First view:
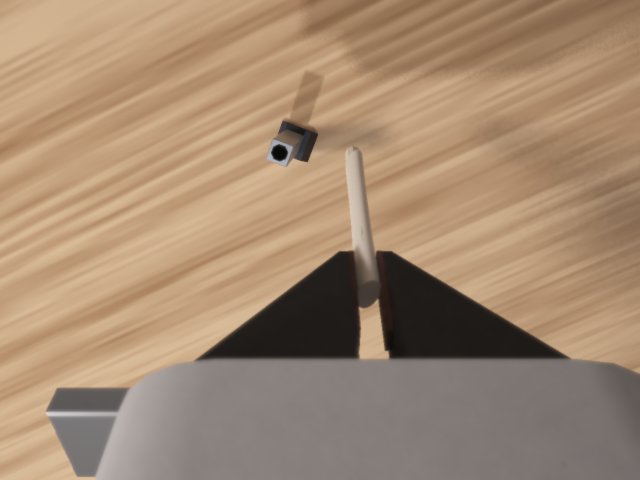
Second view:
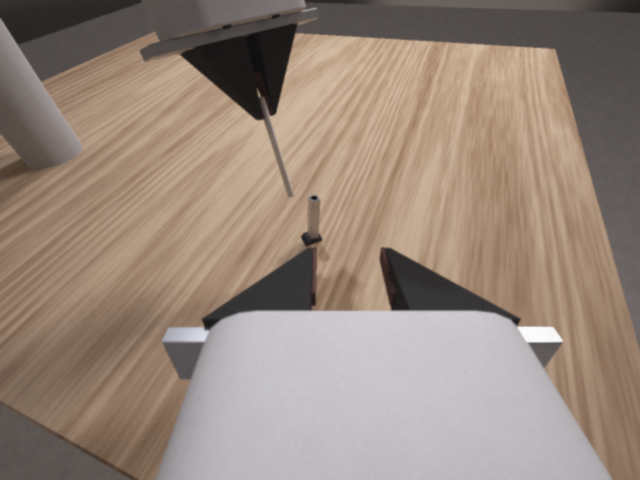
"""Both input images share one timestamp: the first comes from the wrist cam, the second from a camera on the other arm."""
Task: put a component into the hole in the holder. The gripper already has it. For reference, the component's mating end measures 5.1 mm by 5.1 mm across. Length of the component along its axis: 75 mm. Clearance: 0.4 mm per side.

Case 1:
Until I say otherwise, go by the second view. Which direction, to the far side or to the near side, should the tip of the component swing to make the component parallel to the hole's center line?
Far side

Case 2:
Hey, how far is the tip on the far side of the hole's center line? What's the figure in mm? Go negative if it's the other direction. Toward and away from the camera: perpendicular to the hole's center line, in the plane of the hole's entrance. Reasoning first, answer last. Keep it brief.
Tip at (291, 196), hole at (314, 197)
Gap along the axis ≈ 17.2 mm
Pushed straight in, it lands at (291, 212)
Its miss has a component of 15.1 px to the near side
Scale that way ≈ 0.74 px/mm
Offset = 15.1 / 0.74 = 20.4 mm
Answer: -20.4

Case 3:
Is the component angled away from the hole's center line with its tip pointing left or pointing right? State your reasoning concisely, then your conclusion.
Tip at (291, 196)
50 mm back along its center line: (271, 134)
If it were straight, that would be at (289, 138)
The difference has a component of 19.1 px left
At about 1.43 px/mm, that's 19.1 / 1.43 = 13.4 mm
Its back end leans asin(13.4 / 50) = 16° that way, so its tip points right
Answer: Right

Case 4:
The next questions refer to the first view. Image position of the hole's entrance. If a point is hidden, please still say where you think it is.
(279, 152)

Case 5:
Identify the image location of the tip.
(352, 151)

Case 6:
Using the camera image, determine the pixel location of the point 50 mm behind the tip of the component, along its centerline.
(361, 234)

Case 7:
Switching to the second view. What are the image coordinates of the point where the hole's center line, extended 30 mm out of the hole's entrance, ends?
(315, 168)

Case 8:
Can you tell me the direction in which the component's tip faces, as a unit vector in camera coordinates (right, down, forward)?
[0.23, 0.82, 0.52]

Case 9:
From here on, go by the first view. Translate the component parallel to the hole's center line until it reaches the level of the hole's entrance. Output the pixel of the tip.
(352, 146)

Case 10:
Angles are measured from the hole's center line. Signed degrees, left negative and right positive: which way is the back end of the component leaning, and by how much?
+3°

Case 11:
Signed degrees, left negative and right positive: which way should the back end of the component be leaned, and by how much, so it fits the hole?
-3°
